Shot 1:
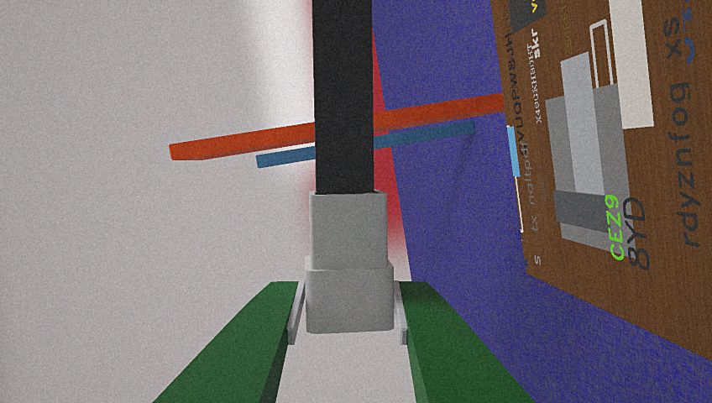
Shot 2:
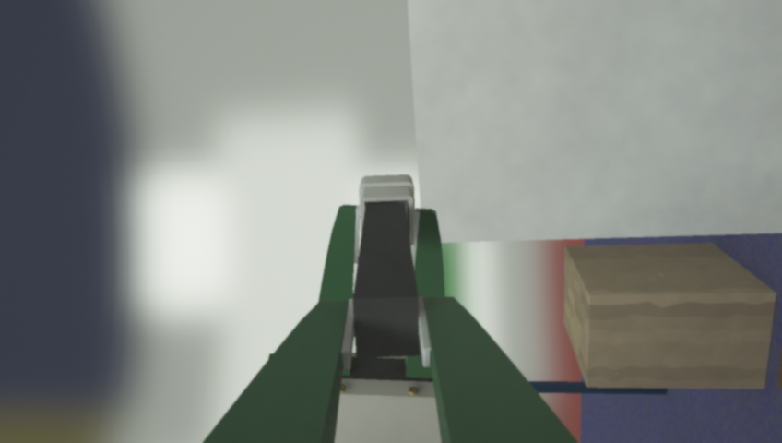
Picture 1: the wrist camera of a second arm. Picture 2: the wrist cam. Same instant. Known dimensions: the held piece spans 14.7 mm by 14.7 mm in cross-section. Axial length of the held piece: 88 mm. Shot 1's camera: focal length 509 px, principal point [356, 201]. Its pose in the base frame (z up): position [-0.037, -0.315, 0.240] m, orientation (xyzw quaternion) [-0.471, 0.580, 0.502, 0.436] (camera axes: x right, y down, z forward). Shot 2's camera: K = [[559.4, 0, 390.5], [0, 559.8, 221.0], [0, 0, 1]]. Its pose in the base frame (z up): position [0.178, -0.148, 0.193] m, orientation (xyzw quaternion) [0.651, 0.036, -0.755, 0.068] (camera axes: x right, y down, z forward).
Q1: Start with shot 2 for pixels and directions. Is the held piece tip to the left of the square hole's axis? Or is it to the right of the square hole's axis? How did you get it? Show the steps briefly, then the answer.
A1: Tip at [385, 222], square hole at [387, 222]
Gap along the axis ≈ 0.2 mm
Pushed straight in, it lands at [385, 222]
Its miss has a component of 1.7 px to the left
Scale that way ≈ 2.64 px/mm
Offset = 1.7 / 2.64 = 0.6 mm
Answer: left
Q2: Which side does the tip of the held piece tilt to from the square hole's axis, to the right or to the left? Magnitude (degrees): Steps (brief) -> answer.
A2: Tip at [385, 222]
50 mm back along its center line: [386, 269]
If it were straight, that would be at [385, 269]
The difference has a component of 0.2 px to the right
At about 3.42 px/mm, that's 0.2 / 3.42 = 0.1 mm
Its tail end leans asin(0.1 / 50) = 0° that way
Answer: 0°
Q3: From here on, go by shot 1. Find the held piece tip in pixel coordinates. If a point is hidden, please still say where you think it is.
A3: [343, 191]
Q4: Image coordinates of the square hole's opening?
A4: [345, 192]
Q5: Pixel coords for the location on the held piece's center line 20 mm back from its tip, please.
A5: [342, 116]
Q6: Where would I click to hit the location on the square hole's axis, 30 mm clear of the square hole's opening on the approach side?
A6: [343, 78]
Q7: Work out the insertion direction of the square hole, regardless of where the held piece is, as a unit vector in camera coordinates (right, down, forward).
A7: [0.02, 1.00, 0.08]
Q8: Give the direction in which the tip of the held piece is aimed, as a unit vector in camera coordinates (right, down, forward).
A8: [0.01, 1.00, 0.08]
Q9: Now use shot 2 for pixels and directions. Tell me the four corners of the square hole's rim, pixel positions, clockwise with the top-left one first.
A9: [365, 202], [408, 200], [409, 241], [367, 243]
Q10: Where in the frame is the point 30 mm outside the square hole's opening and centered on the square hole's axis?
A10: [387, 247]
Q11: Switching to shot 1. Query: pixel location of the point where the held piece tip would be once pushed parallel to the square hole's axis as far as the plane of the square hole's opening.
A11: [343, 192]
